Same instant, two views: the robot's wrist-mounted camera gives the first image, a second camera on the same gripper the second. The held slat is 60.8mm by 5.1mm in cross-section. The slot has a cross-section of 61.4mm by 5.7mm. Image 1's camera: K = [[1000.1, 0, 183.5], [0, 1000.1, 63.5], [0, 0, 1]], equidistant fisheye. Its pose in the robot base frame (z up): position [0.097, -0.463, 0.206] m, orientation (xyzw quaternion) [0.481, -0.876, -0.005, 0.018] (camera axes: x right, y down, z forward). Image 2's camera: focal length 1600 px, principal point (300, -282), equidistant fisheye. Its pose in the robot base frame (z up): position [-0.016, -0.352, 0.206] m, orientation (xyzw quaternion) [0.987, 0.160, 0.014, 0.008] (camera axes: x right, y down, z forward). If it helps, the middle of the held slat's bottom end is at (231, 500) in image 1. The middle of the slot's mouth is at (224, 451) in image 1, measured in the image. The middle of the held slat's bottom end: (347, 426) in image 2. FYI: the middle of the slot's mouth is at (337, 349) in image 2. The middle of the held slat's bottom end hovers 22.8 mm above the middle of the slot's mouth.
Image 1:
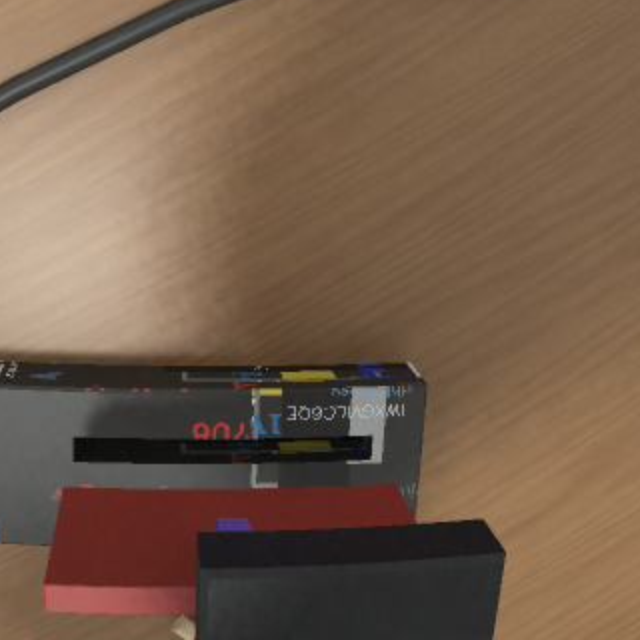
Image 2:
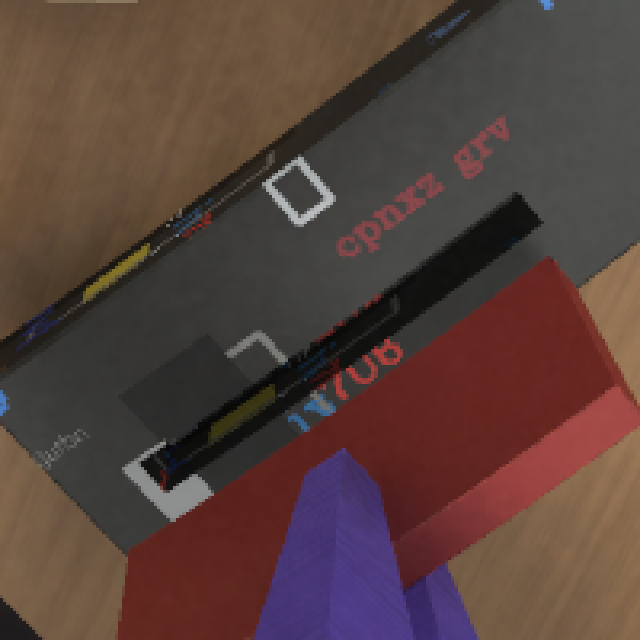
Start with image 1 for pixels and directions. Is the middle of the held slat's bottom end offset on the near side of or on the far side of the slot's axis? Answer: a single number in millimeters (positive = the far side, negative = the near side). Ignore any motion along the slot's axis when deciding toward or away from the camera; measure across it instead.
0.1
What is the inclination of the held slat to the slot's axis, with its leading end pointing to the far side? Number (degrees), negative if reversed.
0
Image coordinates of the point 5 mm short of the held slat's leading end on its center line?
(233, 512)
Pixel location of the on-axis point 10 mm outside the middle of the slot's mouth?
(227, 471)
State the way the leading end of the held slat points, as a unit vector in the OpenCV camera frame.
[-0.03, -0.02, 1.00]
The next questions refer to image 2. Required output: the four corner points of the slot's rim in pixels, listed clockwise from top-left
(137, 463), (516, 190), (543, 223), (165, 492)
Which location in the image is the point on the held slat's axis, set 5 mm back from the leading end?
(350, 445)
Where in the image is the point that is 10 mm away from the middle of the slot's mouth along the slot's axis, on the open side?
(341, 382)
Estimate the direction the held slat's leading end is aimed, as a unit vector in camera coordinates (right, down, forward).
[-0.03, -0.02, 1.00]
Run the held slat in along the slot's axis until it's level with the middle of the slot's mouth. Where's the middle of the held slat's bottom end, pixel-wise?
(338, 348)
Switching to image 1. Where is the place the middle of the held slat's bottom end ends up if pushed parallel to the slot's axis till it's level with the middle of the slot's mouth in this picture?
(222, 451)
